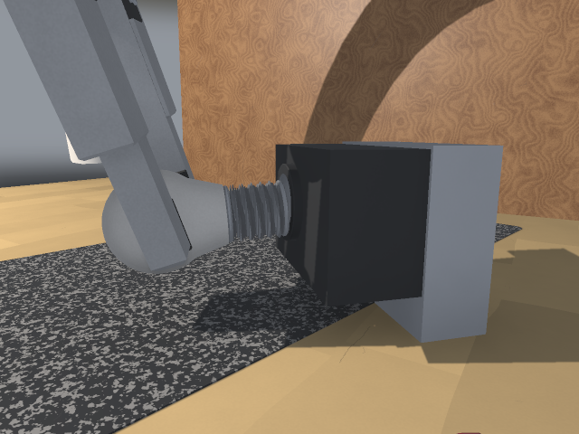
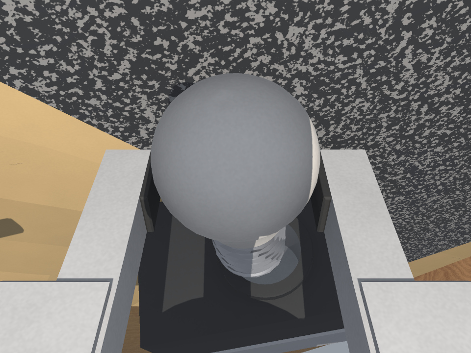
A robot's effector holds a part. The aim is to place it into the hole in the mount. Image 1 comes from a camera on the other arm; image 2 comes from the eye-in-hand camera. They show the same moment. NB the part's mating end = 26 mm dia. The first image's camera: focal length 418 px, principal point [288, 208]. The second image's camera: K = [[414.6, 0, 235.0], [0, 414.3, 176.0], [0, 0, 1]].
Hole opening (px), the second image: [264, 248]
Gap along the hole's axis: 1 mm
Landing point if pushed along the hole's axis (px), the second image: [251, 246]
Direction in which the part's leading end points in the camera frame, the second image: [0.10, 0.56, 0.82]
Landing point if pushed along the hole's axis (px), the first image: [286, 208]
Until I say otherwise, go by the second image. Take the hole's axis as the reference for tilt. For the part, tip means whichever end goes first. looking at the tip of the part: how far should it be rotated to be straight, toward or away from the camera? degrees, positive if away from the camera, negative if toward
+4°
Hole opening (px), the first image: [283, 202]
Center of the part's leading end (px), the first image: [283, 208]
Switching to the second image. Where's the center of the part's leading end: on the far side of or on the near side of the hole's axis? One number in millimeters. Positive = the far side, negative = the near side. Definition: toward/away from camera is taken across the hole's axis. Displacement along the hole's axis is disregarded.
2
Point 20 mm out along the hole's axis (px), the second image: [260, 227]
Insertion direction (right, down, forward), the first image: [0.97, -0.04, 0.25]
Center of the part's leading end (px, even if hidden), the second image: [250, 245]
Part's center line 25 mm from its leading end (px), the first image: [227, 214]
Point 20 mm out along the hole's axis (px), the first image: [240, 204]
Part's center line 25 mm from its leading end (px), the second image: [244, 212]
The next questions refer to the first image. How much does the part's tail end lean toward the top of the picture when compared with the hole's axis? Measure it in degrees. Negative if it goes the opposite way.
-4
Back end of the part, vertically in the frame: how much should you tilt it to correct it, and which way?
4°, up
